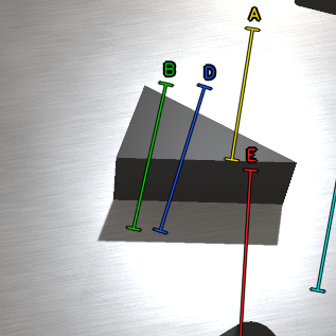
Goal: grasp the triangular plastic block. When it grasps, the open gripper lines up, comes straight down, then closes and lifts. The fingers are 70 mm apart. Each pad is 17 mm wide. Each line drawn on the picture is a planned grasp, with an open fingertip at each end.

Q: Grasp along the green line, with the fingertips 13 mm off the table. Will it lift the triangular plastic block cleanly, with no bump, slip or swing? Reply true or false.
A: true
